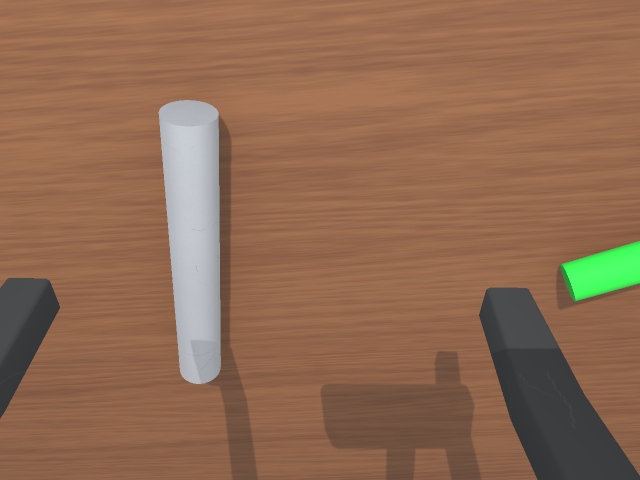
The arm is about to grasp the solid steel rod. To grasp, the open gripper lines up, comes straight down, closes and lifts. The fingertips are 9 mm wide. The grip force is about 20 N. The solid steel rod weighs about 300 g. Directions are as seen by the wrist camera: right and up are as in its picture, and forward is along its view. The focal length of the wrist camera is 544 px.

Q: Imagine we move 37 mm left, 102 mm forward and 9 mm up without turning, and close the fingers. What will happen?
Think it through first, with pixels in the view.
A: Open fingertips: (86, 247) and (314, 251)
Their height above the table: 7 mm
Way in: clear.
The fingers overlap it by 12 mm from their tips.
Width at the pads: 19 mm
Once gripped, the pads press on it about 5° from head-on.
Weight: about 300 g
Center of mass: (195, 263), 5 mm horizontally from the middle of where it's gripped
The pads can hold that.
Answer: It's held firmly, and lifts cleanly.
